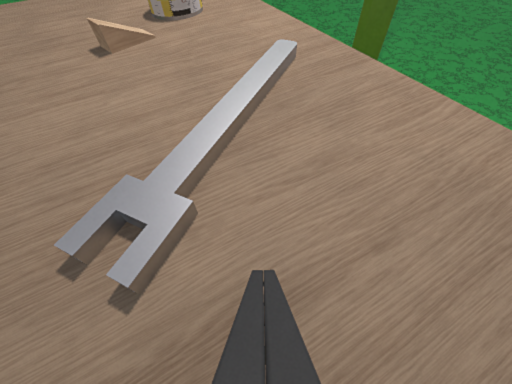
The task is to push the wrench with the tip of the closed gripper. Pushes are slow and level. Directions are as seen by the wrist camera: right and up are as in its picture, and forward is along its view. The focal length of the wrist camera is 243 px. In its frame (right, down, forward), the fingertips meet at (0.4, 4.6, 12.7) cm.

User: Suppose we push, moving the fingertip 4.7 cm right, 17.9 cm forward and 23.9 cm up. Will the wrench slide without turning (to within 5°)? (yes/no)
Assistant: yes
